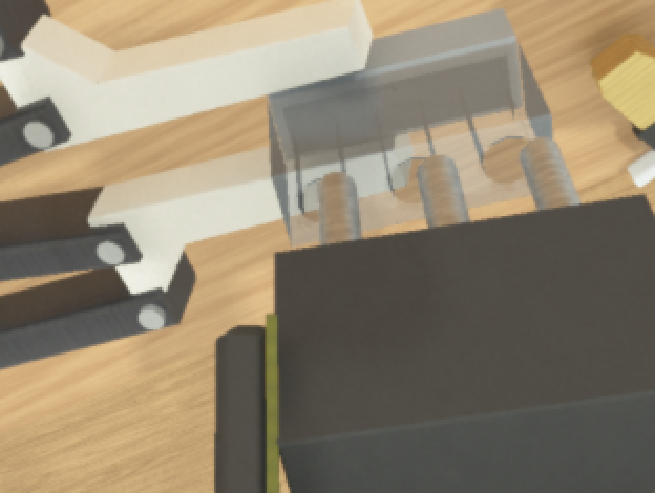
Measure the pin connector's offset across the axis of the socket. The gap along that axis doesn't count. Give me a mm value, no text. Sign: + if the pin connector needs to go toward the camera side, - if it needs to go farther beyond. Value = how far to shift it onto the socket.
-6.2
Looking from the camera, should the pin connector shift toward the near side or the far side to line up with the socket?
Far side
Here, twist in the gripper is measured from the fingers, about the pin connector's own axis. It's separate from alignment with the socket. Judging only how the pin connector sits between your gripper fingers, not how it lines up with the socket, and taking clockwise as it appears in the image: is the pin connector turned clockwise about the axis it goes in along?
No
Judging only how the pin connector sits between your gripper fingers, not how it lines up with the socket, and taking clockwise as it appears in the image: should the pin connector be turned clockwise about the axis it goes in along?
Yes
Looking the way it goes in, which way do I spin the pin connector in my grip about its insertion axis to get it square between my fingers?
Clockwise
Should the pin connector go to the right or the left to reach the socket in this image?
The left
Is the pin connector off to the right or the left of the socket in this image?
The right
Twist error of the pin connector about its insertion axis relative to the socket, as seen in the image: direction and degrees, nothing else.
clockwise 3°
